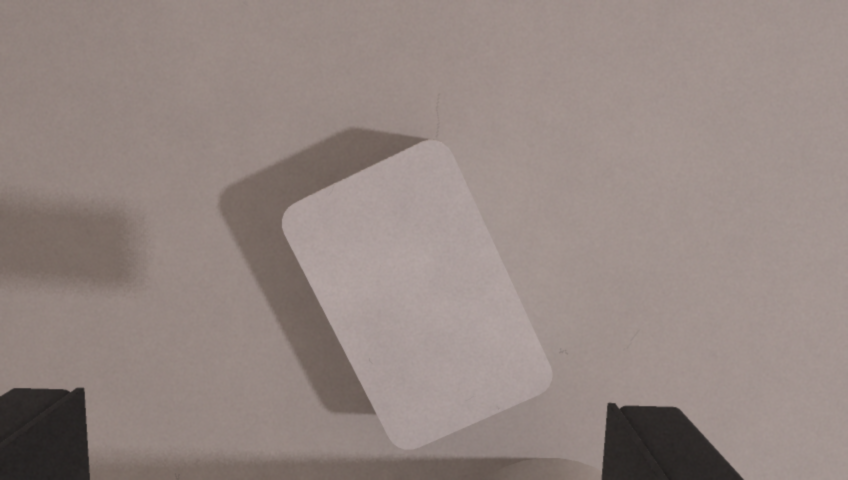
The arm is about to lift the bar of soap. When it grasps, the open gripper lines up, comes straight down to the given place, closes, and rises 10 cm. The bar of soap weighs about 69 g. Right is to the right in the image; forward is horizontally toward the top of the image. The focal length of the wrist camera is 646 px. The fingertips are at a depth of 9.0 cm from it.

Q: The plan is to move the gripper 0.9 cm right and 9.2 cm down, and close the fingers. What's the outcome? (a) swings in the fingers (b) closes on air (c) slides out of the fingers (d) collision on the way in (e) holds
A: e

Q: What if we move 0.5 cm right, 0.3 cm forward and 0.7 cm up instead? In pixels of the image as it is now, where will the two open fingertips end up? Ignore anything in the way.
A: (101, 462) and (656, 478)

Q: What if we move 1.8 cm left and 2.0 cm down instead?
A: (44, 398) and (464, 410)

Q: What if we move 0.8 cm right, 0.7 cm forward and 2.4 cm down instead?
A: (200, 354) and (611, 366)
